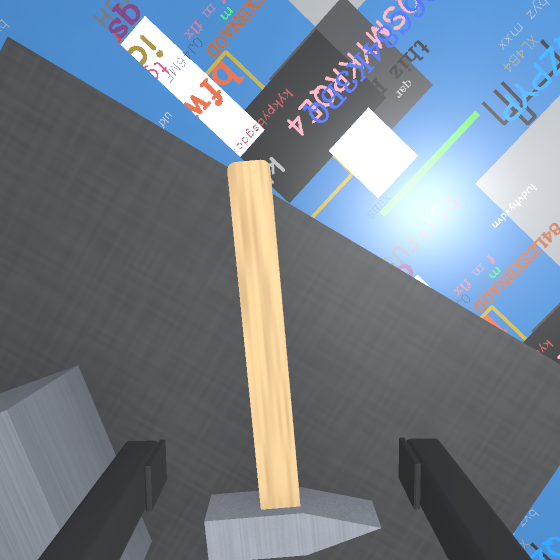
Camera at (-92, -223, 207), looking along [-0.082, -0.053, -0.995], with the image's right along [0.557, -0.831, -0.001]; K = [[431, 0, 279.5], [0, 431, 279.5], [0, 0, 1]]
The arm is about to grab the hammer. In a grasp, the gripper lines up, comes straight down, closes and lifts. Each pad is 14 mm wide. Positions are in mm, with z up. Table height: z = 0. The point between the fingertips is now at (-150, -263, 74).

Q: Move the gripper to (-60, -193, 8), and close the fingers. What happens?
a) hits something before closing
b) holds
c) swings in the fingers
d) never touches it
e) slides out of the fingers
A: d

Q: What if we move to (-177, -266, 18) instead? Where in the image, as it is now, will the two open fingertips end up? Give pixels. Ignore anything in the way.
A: (173, 446) and (337, 444)

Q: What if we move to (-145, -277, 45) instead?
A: (224, 430) and (415, 429)

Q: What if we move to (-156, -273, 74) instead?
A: (182, 490) and (412, 488)
